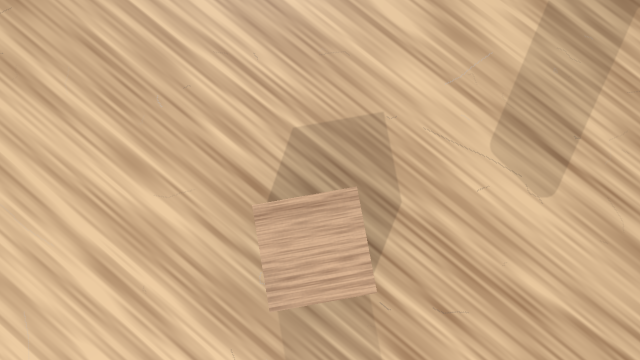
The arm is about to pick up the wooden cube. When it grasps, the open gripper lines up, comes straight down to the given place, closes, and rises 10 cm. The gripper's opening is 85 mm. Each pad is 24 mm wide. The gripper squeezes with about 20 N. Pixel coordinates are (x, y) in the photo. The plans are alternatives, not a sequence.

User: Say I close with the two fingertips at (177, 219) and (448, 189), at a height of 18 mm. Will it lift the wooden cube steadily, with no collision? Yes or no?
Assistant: Yes

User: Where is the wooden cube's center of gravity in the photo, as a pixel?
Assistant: (314, 249)

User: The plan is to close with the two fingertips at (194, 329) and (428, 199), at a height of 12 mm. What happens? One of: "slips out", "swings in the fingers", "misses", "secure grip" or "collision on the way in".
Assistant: secure grip

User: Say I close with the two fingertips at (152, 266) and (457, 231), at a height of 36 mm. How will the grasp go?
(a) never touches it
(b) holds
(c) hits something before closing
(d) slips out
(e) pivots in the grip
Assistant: a

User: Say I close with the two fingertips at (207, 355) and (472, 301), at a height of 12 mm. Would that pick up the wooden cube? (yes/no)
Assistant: no
